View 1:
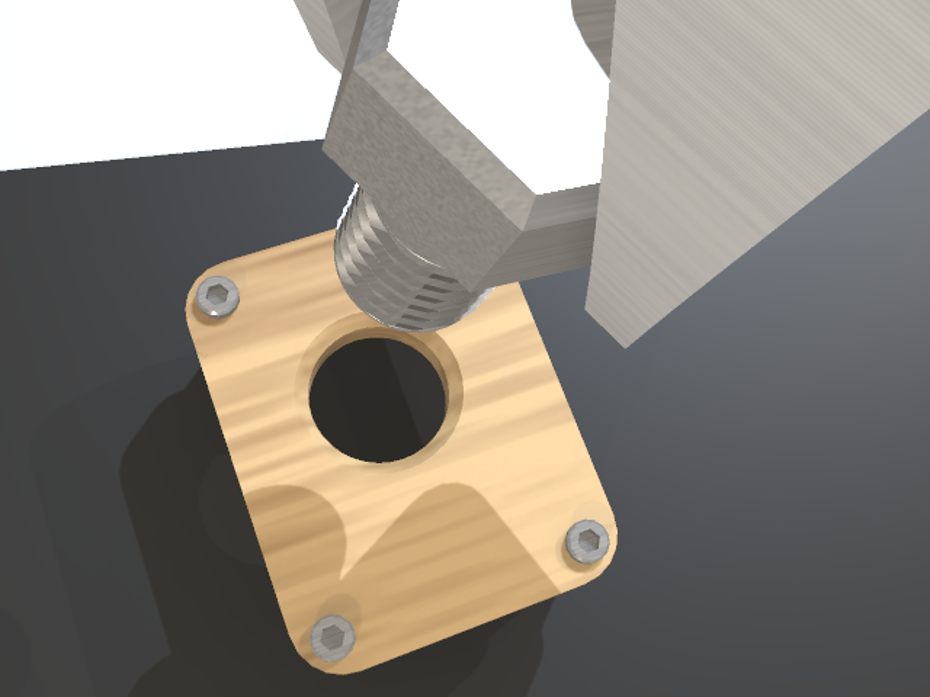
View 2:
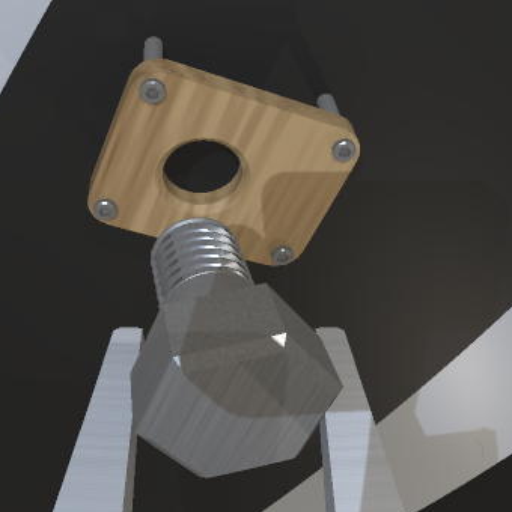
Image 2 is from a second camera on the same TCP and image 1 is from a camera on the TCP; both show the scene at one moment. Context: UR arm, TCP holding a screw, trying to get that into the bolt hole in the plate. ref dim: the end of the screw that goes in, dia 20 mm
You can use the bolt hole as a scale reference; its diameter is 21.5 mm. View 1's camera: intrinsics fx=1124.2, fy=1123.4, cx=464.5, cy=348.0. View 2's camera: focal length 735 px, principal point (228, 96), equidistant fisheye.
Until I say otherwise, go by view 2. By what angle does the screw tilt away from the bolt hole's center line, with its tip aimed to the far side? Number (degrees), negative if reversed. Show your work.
If it were straight, the screw would be seen about 42° from end-on
It's seen about 35° from end-on
Its rear end leans 42 - 35 = 7° to the near side, so its tip points to the far side
=> 7
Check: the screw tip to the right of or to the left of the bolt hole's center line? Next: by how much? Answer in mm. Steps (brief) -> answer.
Tip at (194, 253), bolt hole at (202, 178)
Gap along the axis ≈ 36.2 mm
Pushed straight in, it lands at (188, 159)
Its miss has a component of 12.7 px left
Scale that way ≈ 3.8 px/mm
Offset = 12.7 / 3.8 = 3.3 mm
=> 3.3 mm left
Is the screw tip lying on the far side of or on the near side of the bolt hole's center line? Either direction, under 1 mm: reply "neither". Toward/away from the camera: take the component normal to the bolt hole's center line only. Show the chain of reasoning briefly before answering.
View 2: tip at (194, 253), bolt hole at (202, 178)
View 1: tip at (410, 259), bolt hole at (379, 390)
Let g be the gap along the axis, d the offset away from view 2's camera, and s the offset to the right in view 2
s ≈ -3.3 mm
In view 2 it looks 16.5 mm out along the axis: 0.6 g + 0.8 d + 0.01 s = 16.5
In view 1 it looks 16.3 mm out along the axis: 0.26 g - 0.77 d - 0.58 s = 16.3
Solving: g = 36.2 mm, d = -6.5 mm
=> near side
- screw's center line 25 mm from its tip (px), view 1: (471, 169)
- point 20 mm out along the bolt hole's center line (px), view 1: (386, 351)
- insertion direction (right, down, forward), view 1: [-0.11, 0.29, 0.95]
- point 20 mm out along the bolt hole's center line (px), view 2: (207, 226)
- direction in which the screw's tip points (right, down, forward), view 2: [-0.19, -0.37, 0.91]
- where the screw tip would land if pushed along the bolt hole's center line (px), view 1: (394, 347)
